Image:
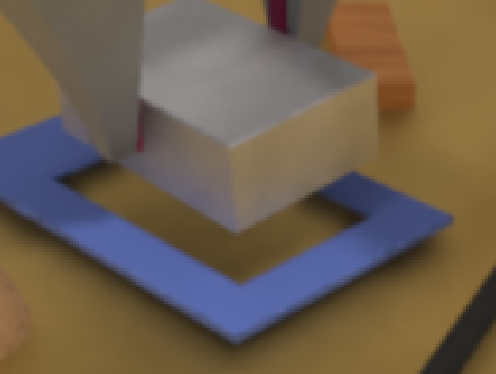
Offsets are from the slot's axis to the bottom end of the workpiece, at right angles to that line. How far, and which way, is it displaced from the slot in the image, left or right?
1 mm right
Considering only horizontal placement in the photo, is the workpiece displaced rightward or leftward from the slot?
It's displaced rightward.
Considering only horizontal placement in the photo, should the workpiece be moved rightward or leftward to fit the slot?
It should be moved leftward.
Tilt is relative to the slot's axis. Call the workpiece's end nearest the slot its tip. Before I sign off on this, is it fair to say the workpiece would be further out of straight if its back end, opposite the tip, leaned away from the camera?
No
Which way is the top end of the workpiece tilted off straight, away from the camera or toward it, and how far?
Toward the camera, 4 degrees
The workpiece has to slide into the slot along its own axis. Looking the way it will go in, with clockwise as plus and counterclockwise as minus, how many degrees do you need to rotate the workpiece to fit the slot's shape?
-4°
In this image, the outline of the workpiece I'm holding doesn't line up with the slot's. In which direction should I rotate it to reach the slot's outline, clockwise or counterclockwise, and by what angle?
Counterclockwise, 4°.
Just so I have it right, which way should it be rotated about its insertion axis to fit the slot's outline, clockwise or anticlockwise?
Anticlockwise
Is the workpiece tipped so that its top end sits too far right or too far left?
left
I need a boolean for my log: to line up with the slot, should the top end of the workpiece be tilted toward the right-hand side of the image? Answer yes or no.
yes
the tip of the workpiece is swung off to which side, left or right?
right
